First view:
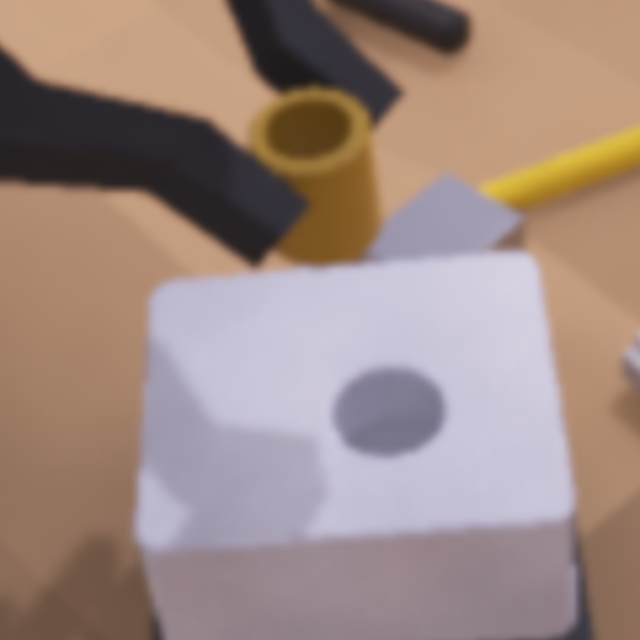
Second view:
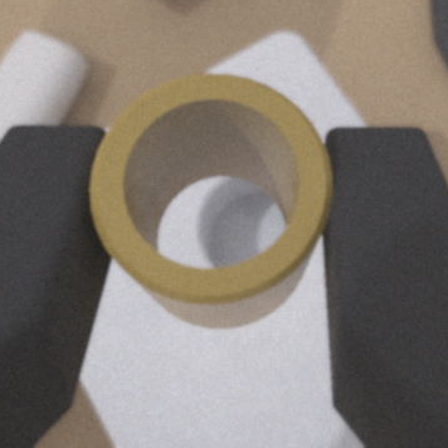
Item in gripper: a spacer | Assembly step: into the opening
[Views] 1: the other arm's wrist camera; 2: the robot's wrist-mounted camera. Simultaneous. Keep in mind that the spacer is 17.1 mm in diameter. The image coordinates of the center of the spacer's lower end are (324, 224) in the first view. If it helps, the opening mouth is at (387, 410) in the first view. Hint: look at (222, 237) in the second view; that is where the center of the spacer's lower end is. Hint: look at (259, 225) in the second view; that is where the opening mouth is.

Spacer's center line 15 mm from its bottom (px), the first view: (311, 150)
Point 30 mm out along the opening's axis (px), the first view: (372, 275)
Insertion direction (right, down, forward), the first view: [0.11, 0.74, 0.66]
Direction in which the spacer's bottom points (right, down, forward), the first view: [0.13, 0.71, 0.69]
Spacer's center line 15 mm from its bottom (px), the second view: (215, 195)
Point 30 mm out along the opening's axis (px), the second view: (251, 161)
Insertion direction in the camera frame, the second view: [-0.01, 0.34, 0.94]
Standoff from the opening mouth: 34.1 mm
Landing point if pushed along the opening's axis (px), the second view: (241, 288)
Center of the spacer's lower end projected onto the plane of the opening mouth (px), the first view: (345, 379)
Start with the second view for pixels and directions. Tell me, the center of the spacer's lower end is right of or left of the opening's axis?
Left
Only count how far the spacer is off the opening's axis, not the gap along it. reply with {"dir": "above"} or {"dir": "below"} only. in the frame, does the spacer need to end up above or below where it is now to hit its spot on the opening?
{"dir": "above"}
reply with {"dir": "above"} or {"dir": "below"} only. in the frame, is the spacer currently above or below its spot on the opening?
{"dir": "below"}
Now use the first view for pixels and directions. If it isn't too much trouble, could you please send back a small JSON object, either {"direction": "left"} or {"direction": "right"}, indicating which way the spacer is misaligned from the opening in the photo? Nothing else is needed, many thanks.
{"direction": "left"}
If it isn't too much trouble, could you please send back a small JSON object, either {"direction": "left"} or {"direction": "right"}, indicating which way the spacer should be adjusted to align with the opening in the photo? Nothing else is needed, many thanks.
{"direction": "right"}
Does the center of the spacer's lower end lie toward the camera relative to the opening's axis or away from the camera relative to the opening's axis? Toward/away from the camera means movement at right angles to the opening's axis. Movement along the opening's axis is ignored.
Away
